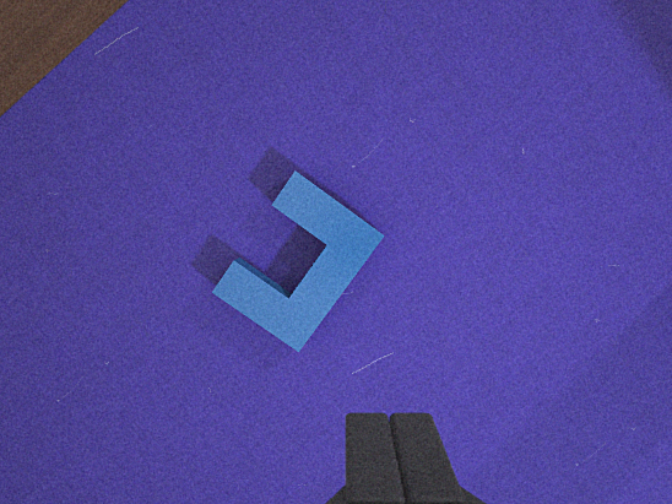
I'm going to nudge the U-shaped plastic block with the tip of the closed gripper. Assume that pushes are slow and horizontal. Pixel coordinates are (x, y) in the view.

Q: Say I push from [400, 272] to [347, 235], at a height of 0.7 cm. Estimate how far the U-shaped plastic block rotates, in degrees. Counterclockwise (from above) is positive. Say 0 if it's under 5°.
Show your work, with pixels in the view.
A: In the view, it goes mostly left.
The center of mass is at [304, 267].
The push's line passes above the center of mass.
Pushing left, above the center of mass, turns it counterclockwise.
Answer: 25
